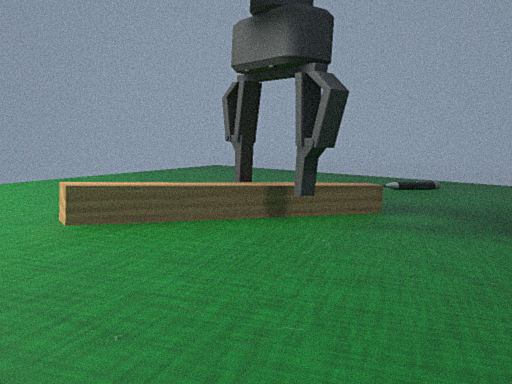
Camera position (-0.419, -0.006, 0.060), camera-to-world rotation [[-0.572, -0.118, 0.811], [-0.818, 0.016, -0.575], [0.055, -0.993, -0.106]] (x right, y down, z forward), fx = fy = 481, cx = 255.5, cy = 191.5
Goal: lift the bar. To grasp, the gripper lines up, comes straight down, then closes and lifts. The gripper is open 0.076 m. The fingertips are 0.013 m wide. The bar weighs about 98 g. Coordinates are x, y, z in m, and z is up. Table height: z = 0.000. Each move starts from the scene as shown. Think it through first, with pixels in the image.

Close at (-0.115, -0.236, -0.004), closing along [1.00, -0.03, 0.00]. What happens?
Open fingertips: (244, 213) and (298, 229)
Their height above the table: -0.004 m
Way in: a finger hits the table at (238, 210).
Answer: A finger hits the table on the way in.

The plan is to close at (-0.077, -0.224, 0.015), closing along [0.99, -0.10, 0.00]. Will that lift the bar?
Open fingertips: (214, 187) and (254, 198)
Their height above the table: 0.015 m
Way in: a finger hits the bar at (263, 185).
Answer: No
